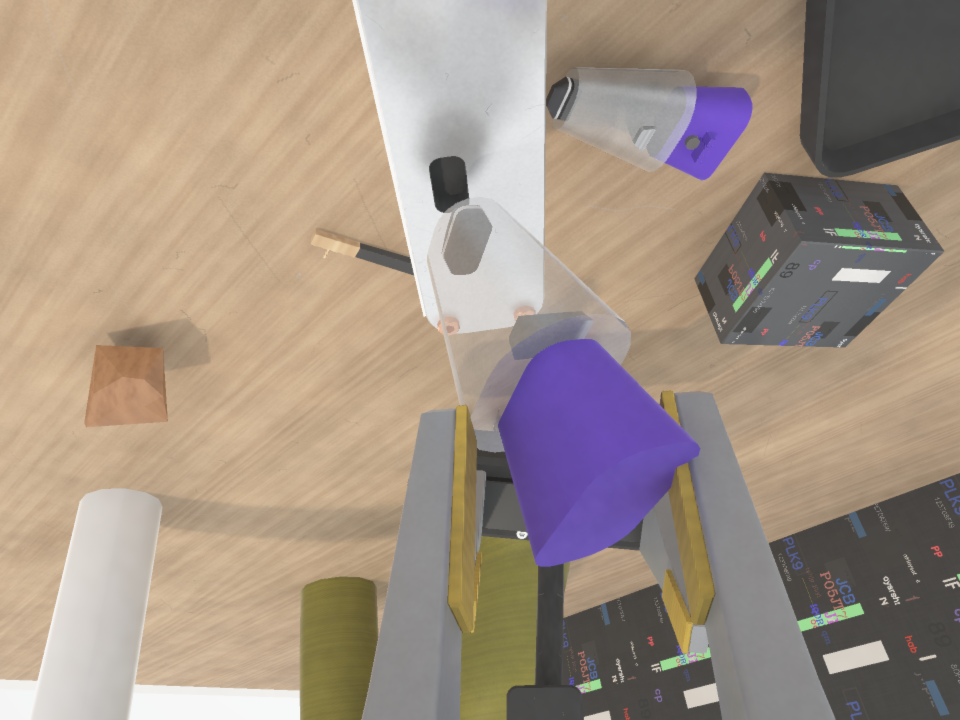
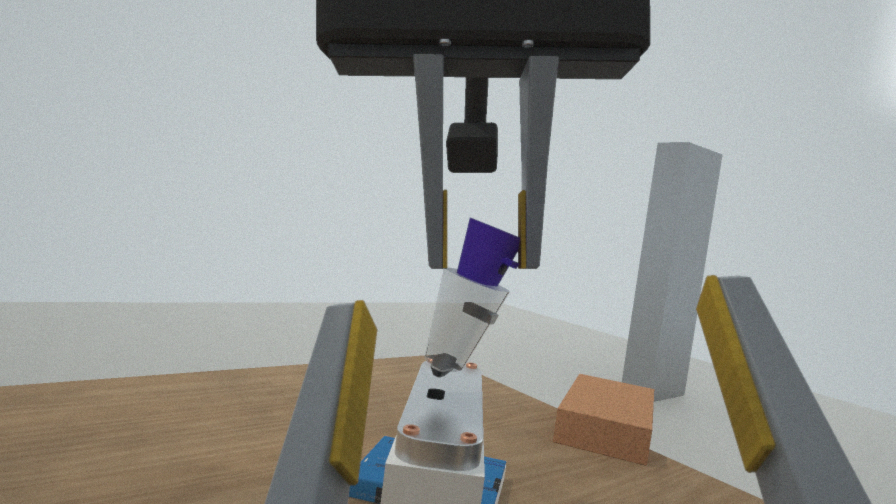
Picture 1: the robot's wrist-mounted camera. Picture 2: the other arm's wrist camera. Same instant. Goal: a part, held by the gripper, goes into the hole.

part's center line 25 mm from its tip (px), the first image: [501, 305]
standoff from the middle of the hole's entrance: 9 mm
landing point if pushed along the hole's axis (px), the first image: [451, 192]
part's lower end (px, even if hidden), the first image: [455, 221]
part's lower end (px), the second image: [438, 375]

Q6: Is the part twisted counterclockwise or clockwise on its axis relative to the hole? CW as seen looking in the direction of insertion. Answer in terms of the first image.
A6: clockwise

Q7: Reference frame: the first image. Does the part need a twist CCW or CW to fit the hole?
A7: It needs a 22.0° twist CCW.
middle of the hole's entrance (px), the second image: [435, 393]
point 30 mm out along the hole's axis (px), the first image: [464, 291]
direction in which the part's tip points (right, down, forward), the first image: [-0.37, -0.75, 0.56]
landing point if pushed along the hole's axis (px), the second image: [436, 395]

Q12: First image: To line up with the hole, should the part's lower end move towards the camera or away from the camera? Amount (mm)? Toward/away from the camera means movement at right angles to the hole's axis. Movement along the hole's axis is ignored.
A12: 2 mm towards

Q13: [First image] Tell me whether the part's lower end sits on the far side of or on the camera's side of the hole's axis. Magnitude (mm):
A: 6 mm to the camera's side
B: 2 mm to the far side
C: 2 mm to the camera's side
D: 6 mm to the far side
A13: B
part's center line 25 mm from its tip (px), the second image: [459, 322]
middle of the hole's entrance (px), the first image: [449, 185]

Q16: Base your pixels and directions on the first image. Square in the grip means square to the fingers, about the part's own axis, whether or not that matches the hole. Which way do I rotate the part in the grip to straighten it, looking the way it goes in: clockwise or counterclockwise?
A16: counterclockwise

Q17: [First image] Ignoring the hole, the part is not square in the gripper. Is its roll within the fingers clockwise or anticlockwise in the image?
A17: Clockwise
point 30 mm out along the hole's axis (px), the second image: [444, 327]
